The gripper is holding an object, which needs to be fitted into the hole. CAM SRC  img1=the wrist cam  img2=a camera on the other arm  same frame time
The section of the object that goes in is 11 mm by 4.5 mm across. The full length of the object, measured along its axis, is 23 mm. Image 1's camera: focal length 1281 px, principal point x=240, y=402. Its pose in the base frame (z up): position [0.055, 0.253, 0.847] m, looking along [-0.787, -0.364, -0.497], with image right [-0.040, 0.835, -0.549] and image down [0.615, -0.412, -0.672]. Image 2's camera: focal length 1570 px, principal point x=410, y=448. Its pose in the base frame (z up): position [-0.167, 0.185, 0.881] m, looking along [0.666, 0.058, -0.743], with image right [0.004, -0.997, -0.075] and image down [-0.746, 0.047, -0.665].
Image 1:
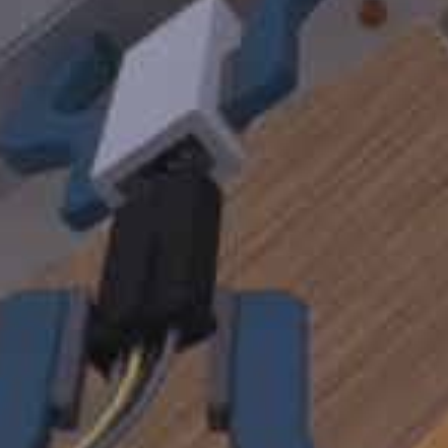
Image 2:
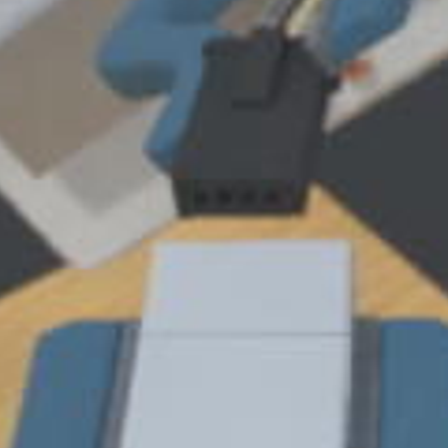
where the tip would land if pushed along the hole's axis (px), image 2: x=227, y=275
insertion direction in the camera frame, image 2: [0.00, 0.75, -0.67]

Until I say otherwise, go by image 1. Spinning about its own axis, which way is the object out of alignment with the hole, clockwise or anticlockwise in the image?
It's out clockwise.

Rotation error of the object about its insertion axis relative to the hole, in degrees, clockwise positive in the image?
+4
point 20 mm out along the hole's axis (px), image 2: x=273, y=131
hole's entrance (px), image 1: x=165, y=175
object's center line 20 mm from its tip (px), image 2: x=270, y=75
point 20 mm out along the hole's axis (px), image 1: x=148, y=270
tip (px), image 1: x=169, y=199
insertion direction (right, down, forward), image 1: [0.04, -0.61, 0.79]

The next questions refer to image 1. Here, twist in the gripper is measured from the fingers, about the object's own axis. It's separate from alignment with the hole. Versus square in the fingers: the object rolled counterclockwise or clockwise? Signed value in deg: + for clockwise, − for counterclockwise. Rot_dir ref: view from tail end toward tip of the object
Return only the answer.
-32
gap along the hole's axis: 9.6 mm

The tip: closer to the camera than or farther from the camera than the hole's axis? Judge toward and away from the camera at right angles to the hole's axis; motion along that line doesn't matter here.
closer

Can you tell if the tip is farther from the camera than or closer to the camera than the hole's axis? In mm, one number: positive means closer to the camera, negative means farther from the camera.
2.5

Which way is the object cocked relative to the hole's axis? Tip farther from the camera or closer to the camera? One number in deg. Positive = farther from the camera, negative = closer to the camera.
-6

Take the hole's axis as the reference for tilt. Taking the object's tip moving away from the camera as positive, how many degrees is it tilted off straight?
-6°
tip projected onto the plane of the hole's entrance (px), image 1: x=176, y=156

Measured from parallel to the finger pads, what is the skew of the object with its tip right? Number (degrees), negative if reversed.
1
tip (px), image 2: x=236, y=198
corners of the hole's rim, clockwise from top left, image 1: x=112, y=185, x=192, y=131, x=219, y=164, x=140, y=216
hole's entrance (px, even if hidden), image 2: x=258, y=284

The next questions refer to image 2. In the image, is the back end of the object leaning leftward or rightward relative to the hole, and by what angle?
Rightward, 5°

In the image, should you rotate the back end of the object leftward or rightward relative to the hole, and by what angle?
Leftward, 5°
